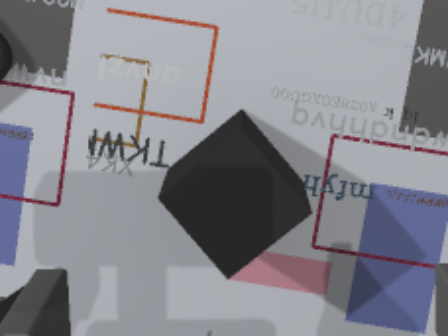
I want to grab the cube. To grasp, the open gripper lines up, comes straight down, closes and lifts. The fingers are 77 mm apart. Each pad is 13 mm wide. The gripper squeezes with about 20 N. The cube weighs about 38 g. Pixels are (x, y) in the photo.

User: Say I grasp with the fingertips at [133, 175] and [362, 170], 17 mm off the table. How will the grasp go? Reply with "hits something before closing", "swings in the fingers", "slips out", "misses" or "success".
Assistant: success
